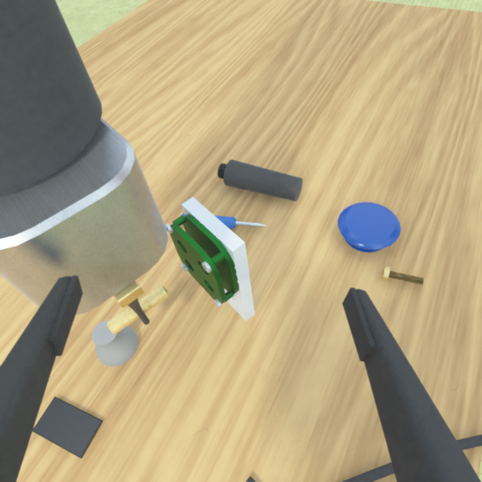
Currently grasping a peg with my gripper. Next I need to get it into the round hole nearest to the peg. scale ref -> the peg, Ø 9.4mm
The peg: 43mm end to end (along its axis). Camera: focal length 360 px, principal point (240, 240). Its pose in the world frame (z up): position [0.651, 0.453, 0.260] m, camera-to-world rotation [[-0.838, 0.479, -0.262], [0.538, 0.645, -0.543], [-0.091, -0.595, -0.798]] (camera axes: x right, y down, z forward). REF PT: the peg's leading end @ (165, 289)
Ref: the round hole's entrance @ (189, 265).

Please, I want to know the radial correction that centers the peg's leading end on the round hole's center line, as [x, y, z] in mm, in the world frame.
[0.0, -0.3, 6.8]

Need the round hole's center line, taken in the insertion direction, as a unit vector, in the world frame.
[-0.99, -0.14, 0.00]

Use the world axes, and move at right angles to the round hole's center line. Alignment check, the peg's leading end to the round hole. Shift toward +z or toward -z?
+z

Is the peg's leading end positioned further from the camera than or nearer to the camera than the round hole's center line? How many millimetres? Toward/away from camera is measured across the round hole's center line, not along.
Can't tell exactly from this view: probably between 5.0 mm nearer and 11.0 mm further. I'd look again from closer, or from another side.

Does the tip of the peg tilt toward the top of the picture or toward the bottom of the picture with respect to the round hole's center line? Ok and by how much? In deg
down, 1°

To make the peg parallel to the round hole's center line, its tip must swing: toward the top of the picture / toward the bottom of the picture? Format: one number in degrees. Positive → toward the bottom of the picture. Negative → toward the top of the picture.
-1

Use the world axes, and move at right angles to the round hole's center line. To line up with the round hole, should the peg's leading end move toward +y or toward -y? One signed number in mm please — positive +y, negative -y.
-0.3
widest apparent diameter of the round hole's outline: 15 px
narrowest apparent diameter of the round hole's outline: 3 px
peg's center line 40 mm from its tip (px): (113, 326)
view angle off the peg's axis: 82°
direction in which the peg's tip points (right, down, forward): [0.76, -0.53, 0.38]
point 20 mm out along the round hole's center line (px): (165, 282)
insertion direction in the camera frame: [0.76, -0.56, 0.33]
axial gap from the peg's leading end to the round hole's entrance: 21.9 mm
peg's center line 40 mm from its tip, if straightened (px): (114, 327)
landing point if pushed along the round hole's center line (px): (191, 270)
